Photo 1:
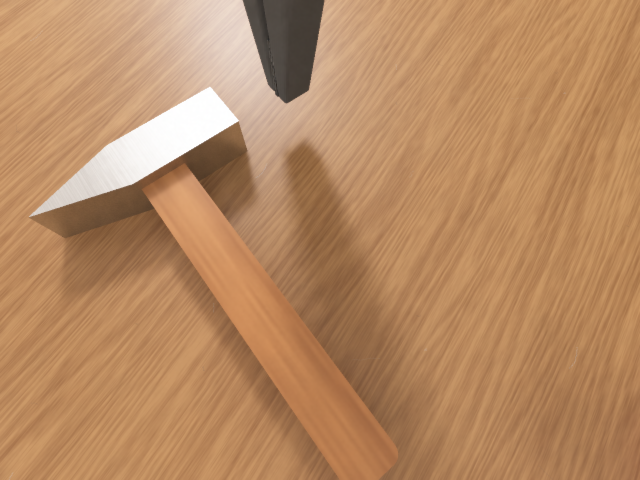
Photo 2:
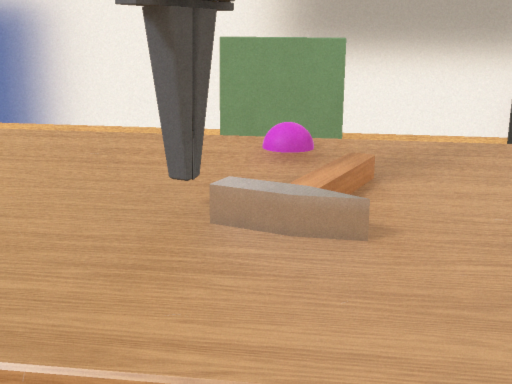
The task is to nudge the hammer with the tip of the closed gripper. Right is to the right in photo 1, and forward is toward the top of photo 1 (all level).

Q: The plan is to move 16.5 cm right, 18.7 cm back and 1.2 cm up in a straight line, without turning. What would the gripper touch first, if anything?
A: Nothing
